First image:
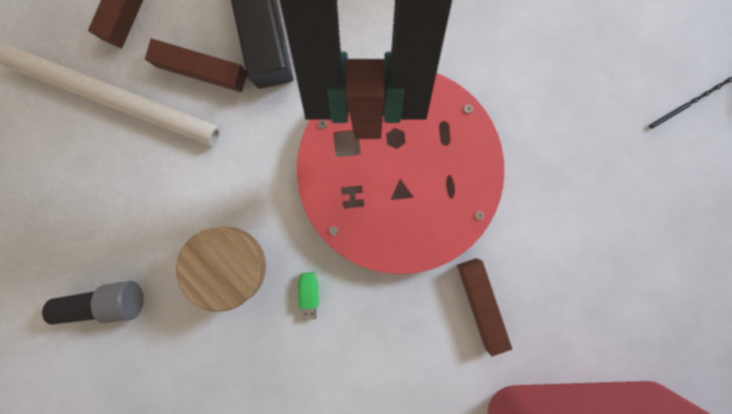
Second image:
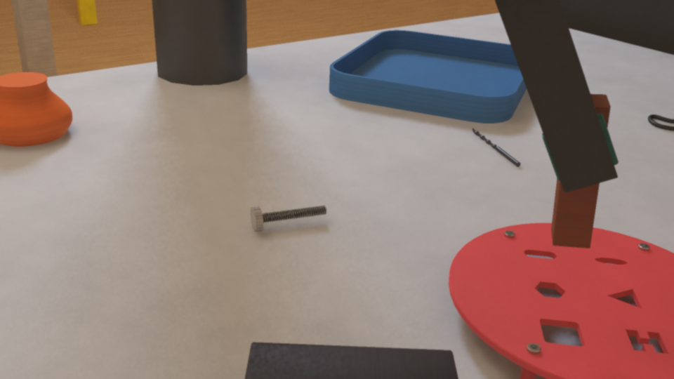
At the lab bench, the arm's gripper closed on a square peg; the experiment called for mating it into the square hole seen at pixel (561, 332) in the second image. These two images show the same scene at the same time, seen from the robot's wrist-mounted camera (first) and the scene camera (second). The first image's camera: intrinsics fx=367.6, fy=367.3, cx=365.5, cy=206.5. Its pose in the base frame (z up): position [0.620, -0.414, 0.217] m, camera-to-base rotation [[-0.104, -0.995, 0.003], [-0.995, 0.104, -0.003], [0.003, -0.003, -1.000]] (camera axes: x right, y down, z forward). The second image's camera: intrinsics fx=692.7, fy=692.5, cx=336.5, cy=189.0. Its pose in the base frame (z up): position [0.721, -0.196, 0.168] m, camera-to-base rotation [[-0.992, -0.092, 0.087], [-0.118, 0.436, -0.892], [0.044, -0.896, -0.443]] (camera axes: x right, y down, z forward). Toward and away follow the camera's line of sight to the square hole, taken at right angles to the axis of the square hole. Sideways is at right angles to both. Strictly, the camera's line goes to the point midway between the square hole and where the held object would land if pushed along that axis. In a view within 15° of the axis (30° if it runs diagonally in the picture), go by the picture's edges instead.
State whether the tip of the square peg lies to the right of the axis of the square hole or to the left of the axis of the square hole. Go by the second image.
Left
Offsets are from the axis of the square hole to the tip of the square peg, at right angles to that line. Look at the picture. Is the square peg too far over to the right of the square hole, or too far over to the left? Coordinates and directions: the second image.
left
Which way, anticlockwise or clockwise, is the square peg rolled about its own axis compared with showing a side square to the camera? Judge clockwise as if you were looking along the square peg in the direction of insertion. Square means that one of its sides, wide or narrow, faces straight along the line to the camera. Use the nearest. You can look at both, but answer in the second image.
Anticlockwise
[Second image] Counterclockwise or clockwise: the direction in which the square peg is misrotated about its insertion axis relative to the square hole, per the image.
clockwise
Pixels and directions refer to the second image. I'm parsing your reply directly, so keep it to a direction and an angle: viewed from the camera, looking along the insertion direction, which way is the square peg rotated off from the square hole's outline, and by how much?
clockwise 6°
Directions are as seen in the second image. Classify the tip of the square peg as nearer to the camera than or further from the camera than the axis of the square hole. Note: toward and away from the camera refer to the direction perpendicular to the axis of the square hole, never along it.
Further
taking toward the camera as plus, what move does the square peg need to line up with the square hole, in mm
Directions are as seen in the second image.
+10.7 mm
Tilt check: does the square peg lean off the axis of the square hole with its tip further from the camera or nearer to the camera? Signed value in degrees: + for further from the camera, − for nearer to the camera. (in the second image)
2
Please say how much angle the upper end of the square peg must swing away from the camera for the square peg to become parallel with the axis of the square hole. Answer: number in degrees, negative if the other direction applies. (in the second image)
2
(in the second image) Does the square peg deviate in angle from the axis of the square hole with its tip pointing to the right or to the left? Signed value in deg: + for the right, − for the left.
4
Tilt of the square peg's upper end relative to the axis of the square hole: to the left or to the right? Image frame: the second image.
Left
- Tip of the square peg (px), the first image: (367, 125)
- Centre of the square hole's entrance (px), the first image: (346, 143)
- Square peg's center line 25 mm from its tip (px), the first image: (366, 106)
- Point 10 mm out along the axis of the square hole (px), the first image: (346, 140)
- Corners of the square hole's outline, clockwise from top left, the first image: (332, 131), (358, 129), (361, 154), (335, 157)
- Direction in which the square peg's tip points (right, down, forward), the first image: [0.02, 0.08, 1.00]
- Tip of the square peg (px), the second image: (570, 238)
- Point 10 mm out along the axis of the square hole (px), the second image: (567, 309)
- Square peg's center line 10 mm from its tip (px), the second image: (573, 213)
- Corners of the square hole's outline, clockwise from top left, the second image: (538, 318), (578, 322), (585, 346), (544, 342)
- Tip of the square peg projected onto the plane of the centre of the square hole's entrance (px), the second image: (553, 313)
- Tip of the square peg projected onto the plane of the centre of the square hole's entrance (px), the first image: (367, 139)
